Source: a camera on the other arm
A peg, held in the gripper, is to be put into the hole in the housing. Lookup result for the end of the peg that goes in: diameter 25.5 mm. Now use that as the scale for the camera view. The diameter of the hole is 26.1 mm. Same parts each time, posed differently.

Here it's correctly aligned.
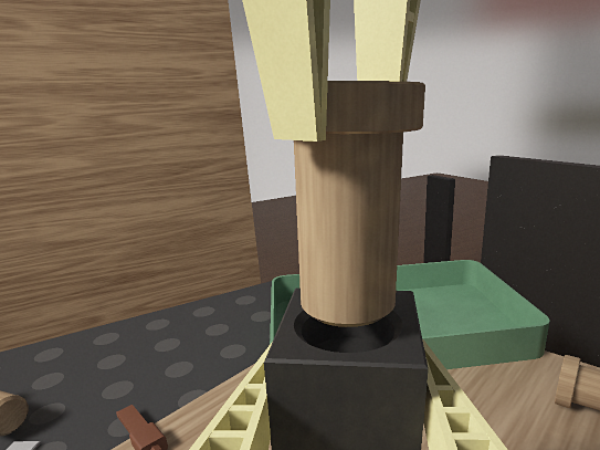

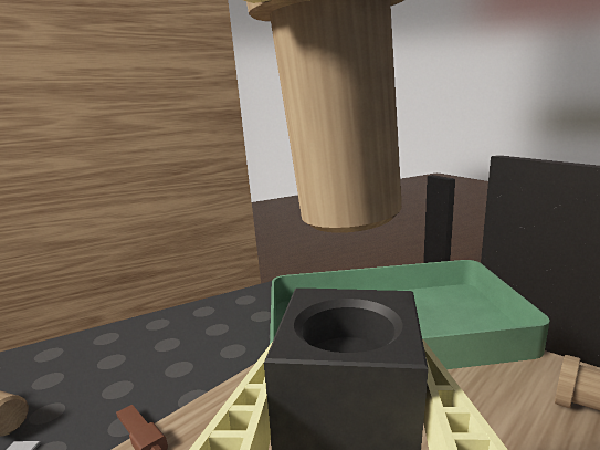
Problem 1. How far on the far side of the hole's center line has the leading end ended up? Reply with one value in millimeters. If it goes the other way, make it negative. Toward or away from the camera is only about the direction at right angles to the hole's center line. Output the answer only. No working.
2

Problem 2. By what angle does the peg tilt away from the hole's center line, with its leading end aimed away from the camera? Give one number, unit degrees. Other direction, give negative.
2

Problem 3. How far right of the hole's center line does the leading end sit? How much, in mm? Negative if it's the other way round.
1
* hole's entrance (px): (348, 322)
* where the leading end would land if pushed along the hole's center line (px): (351, 318)

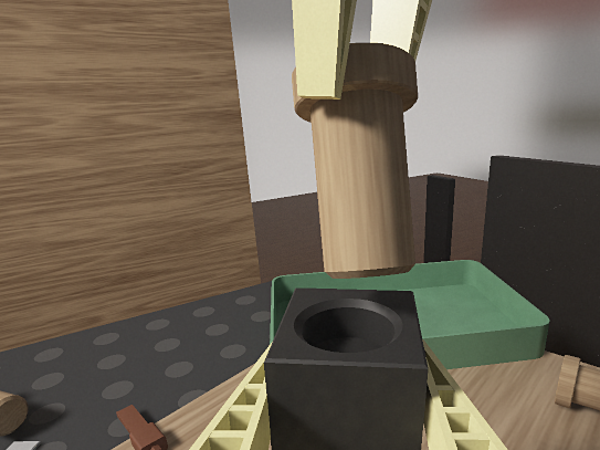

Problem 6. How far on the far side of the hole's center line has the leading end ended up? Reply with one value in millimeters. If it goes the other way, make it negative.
6

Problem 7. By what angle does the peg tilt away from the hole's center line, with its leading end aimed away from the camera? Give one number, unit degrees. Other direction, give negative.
-20

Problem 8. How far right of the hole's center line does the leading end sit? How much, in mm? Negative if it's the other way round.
6
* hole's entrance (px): (348, 322)
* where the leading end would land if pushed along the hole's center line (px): (369, 311)

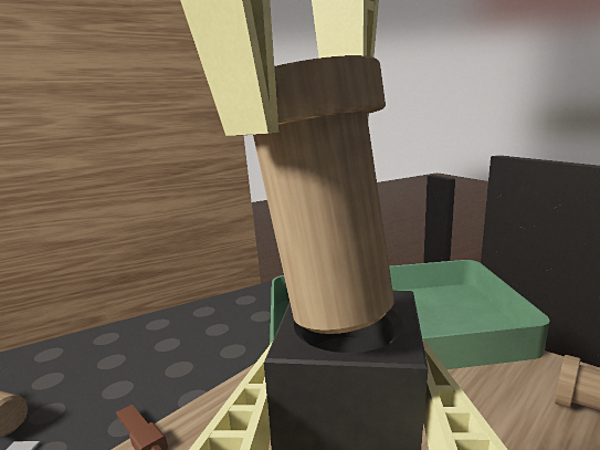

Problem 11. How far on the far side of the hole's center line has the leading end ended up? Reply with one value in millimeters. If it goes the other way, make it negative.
-8

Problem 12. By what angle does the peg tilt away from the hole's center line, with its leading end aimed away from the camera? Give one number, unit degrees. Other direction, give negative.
-5

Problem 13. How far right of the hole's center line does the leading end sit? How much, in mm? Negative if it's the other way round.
-1
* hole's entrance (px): (348, 322)
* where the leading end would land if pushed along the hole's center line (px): (344, 338)

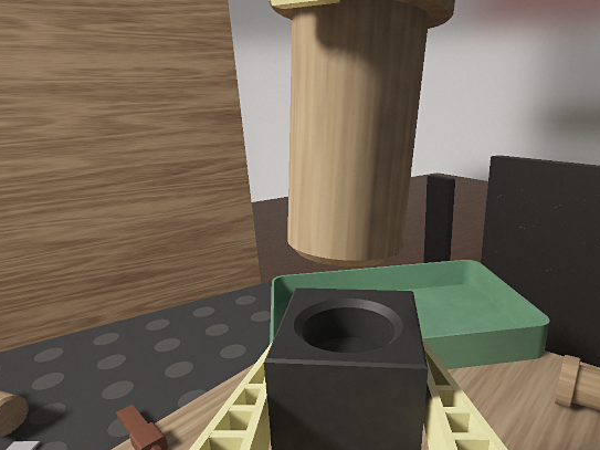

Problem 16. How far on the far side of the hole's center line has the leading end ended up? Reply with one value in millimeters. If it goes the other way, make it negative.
-13

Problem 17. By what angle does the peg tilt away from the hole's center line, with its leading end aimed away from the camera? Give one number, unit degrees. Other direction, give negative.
-3

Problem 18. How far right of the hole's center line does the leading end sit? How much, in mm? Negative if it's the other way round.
-1
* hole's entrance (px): (348, 322)
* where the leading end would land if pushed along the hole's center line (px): (344, 349)
